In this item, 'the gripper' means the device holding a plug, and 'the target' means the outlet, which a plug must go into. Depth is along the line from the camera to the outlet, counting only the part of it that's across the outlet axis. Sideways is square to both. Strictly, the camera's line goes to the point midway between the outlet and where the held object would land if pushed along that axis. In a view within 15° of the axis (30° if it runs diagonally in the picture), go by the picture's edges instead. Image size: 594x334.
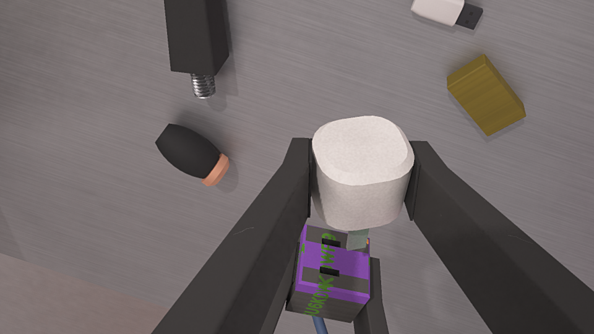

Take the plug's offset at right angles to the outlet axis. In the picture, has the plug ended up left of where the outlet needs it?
No

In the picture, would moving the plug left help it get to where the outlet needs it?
Yes

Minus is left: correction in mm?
-2.0 mm

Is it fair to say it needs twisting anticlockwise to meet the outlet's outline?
No

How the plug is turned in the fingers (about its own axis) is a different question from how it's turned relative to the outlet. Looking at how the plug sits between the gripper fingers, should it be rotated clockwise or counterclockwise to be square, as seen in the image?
Clockwise

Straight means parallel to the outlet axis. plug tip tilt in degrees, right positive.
12

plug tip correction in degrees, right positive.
-12

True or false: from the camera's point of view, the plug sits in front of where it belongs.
True
